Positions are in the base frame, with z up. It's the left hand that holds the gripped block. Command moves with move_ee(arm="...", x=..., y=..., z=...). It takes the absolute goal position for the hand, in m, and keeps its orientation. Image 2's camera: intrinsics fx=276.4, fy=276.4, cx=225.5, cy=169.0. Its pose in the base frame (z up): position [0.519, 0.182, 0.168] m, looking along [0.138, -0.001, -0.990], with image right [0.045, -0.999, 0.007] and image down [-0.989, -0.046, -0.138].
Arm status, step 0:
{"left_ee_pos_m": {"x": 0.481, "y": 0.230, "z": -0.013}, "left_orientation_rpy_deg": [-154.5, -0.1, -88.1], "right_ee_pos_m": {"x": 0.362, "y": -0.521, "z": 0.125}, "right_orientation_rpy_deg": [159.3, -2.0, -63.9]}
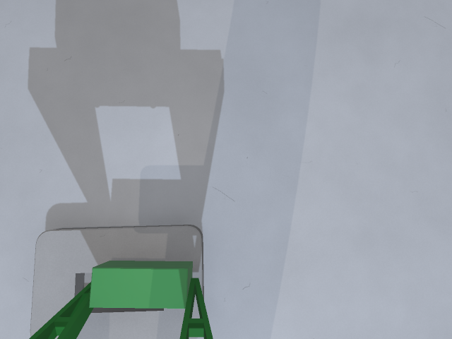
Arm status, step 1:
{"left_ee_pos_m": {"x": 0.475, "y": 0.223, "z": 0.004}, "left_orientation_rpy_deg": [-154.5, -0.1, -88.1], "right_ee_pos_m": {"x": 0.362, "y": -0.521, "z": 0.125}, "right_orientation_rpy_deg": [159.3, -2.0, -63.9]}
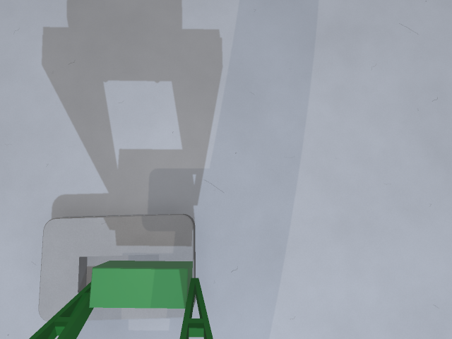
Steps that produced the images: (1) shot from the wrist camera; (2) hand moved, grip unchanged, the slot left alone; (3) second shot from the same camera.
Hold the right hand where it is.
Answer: move_ee(arm="right", x=0.362, y=-0.521, z=0.125)

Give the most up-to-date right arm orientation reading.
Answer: [159.3, -2.0, -63.9]
